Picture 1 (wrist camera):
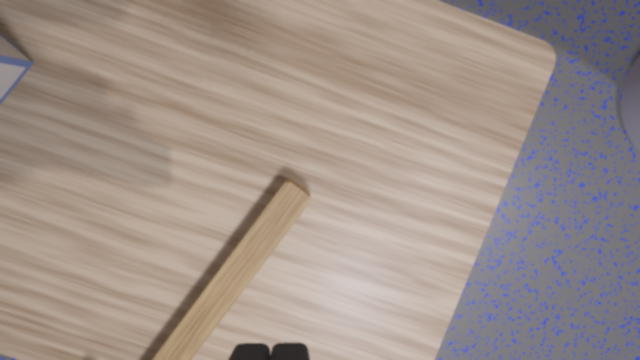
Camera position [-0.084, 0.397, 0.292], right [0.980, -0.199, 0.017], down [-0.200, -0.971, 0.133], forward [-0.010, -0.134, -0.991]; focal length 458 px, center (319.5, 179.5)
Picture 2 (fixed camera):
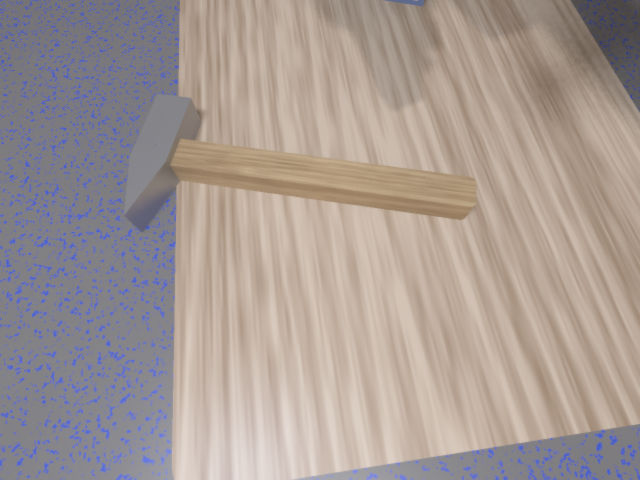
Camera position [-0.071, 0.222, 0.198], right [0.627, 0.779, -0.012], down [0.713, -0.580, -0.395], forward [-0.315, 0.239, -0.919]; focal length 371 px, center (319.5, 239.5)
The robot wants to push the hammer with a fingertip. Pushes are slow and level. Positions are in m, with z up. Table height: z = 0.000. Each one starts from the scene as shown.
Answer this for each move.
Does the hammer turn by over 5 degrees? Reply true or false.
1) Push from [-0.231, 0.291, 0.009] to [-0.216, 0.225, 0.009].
true
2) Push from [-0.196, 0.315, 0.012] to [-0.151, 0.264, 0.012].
true
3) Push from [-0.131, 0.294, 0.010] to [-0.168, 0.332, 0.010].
true
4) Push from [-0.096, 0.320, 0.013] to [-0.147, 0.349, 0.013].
true
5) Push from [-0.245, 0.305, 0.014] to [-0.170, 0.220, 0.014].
true
